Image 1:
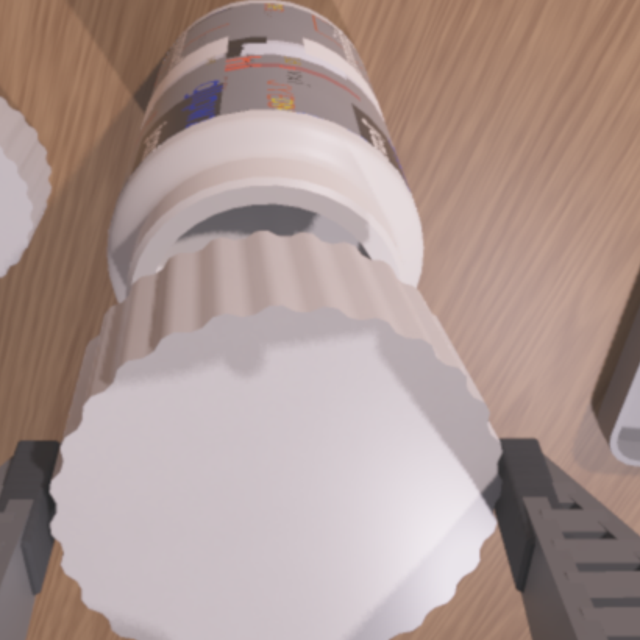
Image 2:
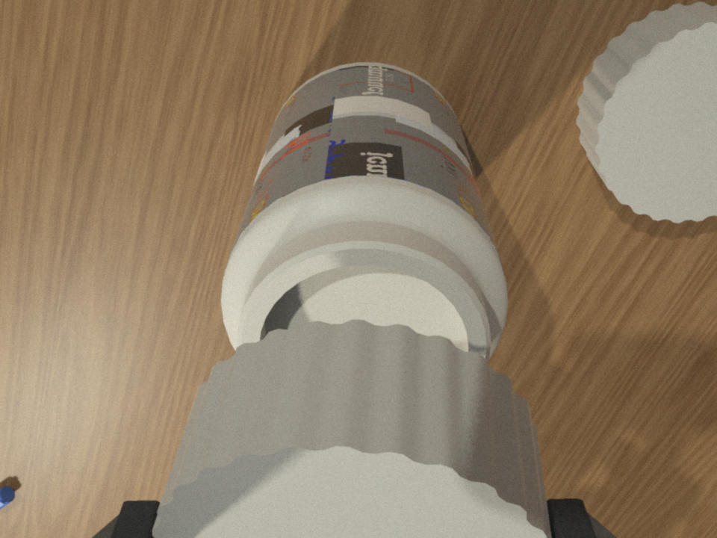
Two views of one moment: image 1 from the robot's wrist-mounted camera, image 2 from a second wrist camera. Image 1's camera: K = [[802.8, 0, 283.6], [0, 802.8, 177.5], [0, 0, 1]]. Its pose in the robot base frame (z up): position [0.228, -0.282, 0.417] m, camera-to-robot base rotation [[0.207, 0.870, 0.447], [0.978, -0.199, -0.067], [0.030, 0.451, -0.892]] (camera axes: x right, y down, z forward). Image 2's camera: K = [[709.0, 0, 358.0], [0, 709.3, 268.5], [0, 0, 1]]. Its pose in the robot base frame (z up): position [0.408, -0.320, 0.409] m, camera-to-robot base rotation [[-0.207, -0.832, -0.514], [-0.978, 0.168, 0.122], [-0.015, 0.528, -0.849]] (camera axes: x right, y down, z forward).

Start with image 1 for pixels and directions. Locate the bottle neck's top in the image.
(266, 305)

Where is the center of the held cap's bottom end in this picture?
(268, 405)

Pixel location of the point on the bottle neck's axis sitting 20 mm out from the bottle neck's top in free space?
(268, 376)

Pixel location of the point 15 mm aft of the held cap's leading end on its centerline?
(277, 467)

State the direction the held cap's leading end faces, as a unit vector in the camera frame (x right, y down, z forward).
[-0.10, -0.33, 0.94]

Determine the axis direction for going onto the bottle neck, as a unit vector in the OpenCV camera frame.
[-0.03, -0.45, 0.89]

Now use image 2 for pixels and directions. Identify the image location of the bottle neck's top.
(363, 354)

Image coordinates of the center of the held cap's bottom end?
(362, 443)

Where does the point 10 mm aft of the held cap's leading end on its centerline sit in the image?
(357, 493)

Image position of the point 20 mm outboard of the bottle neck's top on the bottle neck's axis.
(362, 422)

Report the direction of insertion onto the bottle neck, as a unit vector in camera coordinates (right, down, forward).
[0.02, -0.53, 0.85]

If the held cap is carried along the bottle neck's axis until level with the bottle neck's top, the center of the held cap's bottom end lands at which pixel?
(363, 351)

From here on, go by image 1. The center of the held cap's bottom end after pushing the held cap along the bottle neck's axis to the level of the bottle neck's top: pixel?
(266, 308)

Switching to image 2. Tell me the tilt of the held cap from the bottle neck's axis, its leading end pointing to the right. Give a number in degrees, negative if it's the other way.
4

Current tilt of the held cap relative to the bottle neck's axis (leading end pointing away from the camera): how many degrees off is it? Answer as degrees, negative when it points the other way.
-8

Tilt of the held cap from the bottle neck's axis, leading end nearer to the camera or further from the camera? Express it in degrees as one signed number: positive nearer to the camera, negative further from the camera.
8

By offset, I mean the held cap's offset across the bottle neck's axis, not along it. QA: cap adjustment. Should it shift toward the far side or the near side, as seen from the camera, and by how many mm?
Far side, 1 mm

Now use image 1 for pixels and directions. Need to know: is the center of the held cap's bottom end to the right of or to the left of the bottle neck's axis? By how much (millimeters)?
0 mm

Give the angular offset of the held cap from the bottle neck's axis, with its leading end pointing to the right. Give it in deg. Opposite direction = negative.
-4

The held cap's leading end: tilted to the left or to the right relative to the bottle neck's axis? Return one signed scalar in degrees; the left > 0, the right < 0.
4
